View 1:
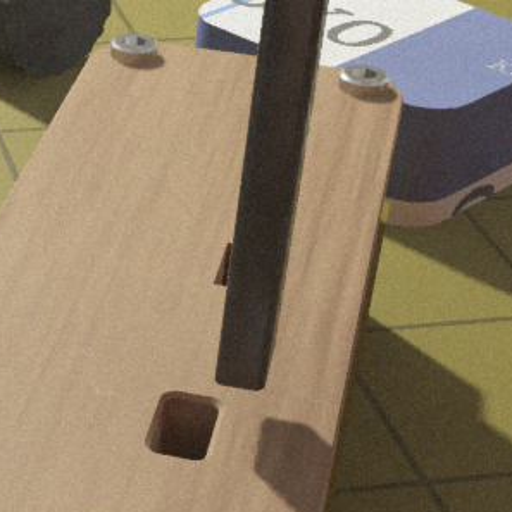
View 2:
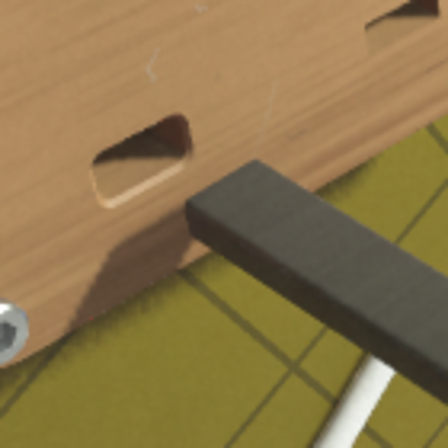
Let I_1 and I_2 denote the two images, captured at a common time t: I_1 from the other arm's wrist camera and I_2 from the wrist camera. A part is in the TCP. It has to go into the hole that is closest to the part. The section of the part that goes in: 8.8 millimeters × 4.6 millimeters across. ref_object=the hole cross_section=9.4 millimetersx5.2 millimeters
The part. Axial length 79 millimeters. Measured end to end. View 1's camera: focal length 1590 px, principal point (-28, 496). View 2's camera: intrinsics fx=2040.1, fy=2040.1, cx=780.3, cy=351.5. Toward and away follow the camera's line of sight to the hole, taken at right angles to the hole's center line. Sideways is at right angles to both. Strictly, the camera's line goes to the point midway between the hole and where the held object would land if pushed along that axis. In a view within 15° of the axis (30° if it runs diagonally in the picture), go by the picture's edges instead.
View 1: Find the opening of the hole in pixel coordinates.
(185, 424)
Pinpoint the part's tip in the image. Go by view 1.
(244, 364)
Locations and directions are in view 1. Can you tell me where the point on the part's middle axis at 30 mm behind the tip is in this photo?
(290, 50)
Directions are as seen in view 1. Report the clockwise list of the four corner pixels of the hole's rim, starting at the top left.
(167, 391), (221, 401), (204, 459), (147, 448)
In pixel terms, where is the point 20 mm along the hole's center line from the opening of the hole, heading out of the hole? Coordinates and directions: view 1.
(210, 233)
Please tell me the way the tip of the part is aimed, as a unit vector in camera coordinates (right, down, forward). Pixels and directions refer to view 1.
[-0.02, 0.80, 0.60]
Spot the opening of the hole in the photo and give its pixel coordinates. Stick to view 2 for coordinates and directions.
(143, 160)
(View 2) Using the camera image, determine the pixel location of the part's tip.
(224, 197)
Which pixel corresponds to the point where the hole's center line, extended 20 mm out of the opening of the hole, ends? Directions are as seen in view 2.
(284, 260)
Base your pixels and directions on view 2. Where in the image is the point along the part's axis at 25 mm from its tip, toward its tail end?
(411, 317)
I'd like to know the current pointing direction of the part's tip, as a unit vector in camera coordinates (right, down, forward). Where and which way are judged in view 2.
[-0.76, -0.44, 0.47]
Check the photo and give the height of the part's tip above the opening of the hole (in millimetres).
5 mm
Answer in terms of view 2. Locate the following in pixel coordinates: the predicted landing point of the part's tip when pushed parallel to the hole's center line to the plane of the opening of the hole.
(192, 175)
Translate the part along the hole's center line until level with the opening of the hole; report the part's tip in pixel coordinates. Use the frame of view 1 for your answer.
(238, 406)
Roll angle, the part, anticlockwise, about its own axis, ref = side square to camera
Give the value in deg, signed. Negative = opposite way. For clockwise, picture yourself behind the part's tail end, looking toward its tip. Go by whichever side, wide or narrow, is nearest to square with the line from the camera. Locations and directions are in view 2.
-34
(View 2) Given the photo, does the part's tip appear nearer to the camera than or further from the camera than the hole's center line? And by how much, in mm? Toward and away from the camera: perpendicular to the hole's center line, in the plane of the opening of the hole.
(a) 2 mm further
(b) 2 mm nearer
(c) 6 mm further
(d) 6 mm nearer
c
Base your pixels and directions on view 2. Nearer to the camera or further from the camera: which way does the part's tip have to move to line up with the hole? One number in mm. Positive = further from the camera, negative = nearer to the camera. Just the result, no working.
-6
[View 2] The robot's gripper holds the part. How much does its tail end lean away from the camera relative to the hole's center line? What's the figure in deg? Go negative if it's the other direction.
0
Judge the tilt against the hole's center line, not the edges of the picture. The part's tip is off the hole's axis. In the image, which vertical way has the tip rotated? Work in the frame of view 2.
Down
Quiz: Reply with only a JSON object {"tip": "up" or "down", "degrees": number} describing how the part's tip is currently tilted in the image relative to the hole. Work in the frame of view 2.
{"tip": "down", "degrees": 2}
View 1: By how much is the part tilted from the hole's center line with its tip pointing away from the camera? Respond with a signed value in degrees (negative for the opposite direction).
-2
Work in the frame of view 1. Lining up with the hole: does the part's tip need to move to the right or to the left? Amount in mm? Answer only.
Left, 5 mm
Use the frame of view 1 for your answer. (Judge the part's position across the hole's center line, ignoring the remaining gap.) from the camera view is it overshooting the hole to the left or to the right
to the right
